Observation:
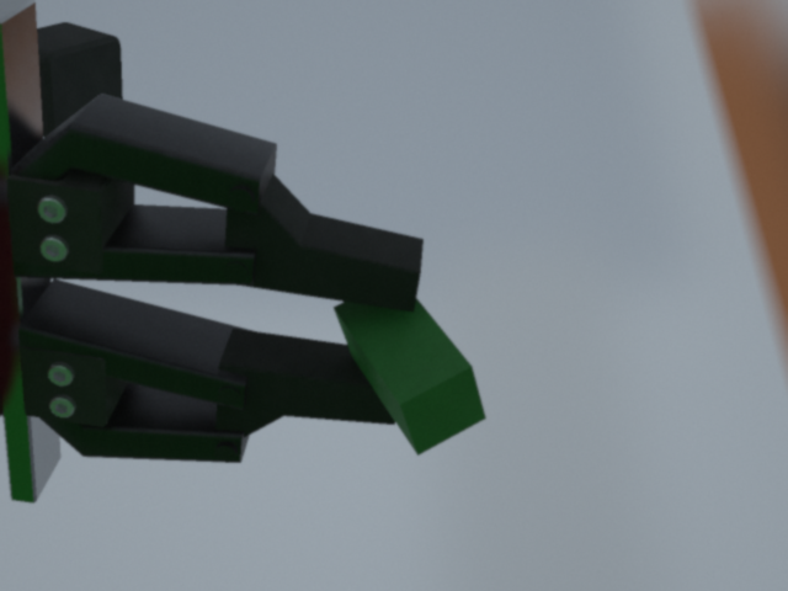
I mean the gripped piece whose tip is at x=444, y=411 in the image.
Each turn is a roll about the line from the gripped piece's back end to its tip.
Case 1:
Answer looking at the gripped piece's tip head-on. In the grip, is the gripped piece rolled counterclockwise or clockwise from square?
counterclockwise

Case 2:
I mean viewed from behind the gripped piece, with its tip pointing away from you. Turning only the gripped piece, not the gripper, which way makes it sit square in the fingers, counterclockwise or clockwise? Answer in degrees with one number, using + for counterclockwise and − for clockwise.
+24

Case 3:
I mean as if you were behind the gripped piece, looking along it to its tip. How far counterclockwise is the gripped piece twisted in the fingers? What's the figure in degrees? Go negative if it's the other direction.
-24

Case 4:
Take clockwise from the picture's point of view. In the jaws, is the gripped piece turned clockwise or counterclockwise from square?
counterclockwise
